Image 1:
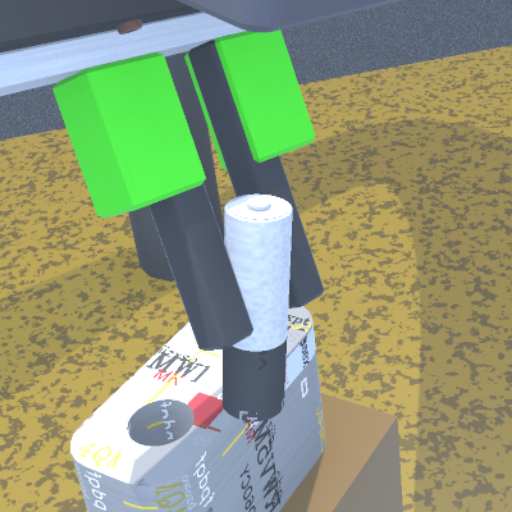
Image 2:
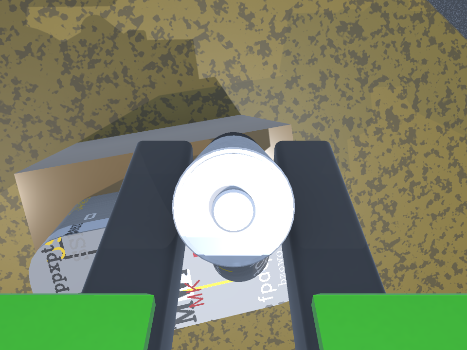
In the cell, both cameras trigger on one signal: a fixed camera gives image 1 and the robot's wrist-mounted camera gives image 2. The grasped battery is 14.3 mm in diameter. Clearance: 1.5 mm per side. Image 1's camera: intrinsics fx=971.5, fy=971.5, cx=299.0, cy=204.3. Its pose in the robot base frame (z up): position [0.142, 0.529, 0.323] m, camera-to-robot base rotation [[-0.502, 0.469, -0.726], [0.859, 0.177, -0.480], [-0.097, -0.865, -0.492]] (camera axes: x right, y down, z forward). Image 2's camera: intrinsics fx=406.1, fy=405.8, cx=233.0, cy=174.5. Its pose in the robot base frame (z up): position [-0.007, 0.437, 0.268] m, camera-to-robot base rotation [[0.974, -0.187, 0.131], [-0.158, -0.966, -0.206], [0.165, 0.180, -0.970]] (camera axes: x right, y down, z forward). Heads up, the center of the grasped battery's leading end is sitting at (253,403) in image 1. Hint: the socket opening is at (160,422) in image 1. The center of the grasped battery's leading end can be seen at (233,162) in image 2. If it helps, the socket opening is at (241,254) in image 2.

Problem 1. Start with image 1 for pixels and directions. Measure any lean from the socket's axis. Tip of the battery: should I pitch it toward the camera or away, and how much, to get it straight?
Away, 4.0°
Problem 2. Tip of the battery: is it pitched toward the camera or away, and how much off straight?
Toward, 4.0°
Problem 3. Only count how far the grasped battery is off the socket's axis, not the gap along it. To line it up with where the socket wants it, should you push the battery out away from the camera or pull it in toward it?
Push out
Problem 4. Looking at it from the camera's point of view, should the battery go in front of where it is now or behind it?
behind
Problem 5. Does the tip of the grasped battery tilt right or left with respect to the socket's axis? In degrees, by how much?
9.0° left
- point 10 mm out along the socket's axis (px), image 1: (154,391)
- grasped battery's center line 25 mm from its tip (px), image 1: (255,309)
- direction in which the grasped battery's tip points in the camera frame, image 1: [-0.04, 0.91, 0.41]
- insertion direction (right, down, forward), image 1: [0.10, 0.87, 0.49]
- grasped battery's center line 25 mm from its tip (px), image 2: (233,177)
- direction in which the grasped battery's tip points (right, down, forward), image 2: [0.00, -0.14, 0.99]
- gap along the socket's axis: 16.9 mm
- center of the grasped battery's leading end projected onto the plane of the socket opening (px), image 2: (223,153)
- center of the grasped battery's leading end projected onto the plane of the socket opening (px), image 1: (261,457)
